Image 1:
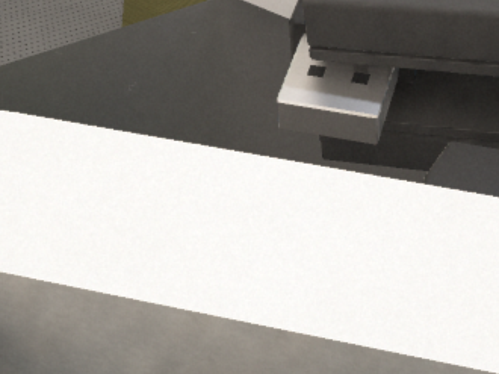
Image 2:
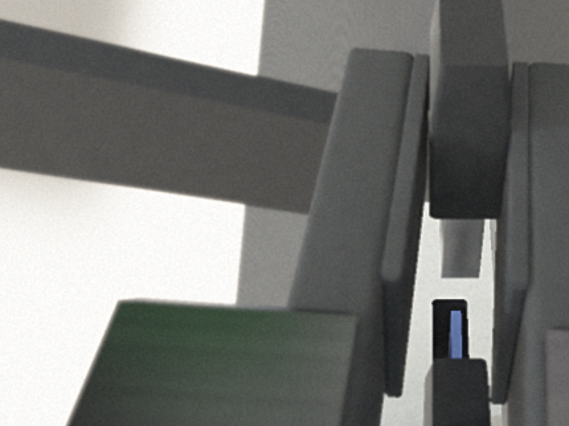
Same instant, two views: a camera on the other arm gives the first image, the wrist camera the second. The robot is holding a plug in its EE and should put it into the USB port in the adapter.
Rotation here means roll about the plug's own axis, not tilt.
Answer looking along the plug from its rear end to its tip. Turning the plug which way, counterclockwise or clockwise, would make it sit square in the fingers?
clockwise
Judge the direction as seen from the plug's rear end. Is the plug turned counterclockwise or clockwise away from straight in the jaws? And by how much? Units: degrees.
counterclockwise, 5°
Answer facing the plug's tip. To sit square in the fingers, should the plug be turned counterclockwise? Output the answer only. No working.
yes
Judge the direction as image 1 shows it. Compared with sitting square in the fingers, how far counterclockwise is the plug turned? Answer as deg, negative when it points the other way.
-5
